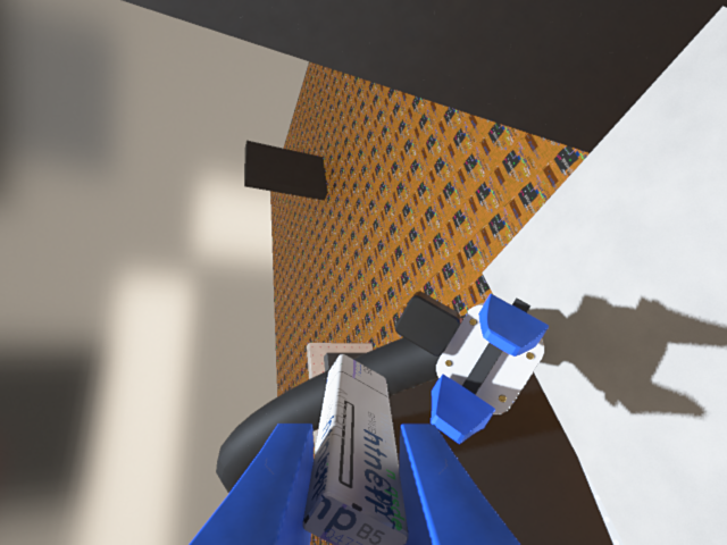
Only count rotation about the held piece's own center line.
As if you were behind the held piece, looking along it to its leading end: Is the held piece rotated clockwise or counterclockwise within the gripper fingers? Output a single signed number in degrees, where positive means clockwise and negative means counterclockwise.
31
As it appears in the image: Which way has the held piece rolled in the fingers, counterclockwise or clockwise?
clockwise
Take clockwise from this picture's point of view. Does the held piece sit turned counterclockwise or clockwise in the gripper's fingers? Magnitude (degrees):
clockwise, 31 degrees
